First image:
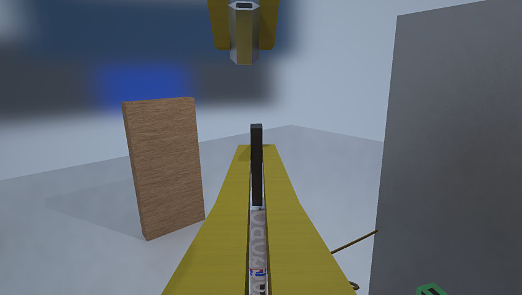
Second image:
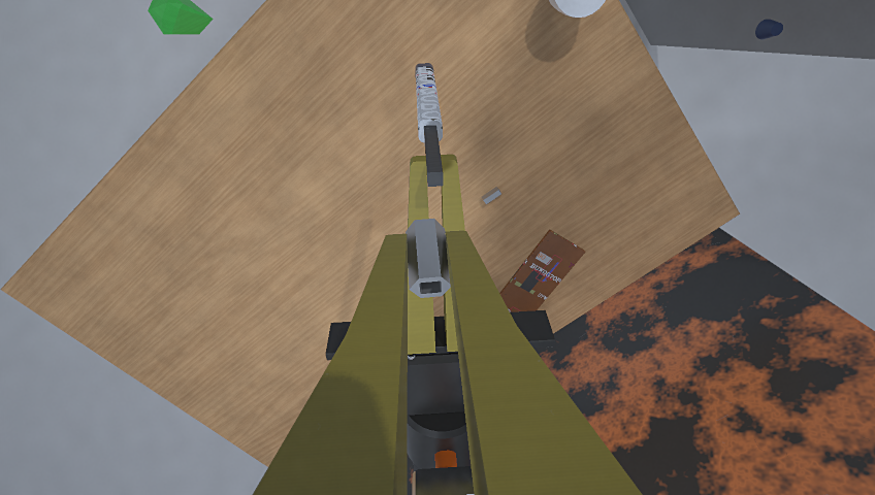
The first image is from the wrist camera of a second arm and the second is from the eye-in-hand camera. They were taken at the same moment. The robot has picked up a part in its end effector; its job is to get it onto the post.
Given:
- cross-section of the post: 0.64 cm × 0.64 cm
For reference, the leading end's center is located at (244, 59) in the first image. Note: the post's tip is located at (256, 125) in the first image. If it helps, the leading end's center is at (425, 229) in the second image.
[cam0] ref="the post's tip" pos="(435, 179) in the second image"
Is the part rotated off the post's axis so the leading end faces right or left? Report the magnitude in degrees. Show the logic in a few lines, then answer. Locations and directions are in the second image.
Leading end at (425, 229)
20 mm back along its center line: (429, 278)
If it were straight, that would be at (426, 266)
The difference has a component of 1.6 px right
At about 3.23 px/mm, that's 1.6 / 3.23 = 0.5 mm
Its rear end leans asin(0.5 / 20) = 1° that way, so its leading end points left
=> 1° left
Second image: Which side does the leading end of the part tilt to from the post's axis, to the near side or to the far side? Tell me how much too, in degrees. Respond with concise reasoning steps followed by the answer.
If it were straight, the part would be seen about 34° from end-on
It's seen about 51° from end-on
Its rear end leans 51 - 34 = 17° to the far side, so its leading end points to the near side
=> 17° to the near side
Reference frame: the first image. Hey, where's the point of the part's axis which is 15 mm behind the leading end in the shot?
(244, 26)
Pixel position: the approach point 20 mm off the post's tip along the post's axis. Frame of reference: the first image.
(255, 88)
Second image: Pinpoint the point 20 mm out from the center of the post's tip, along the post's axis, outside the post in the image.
(437, 205)
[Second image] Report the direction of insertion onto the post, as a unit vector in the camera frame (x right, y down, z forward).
[-0.05, -0.59, 0.81]
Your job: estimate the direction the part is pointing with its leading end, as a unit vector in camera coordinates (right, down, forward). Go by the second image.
[-0.09, -0.80, 0.59]
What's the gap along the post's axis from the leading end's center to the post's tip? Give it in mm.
33.8 mm
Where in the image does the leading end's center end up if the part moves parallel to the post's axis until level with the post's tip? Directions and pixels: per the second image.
(422, 182)
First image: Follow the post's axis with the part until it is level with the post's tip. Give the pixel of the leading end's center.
(246, 126)
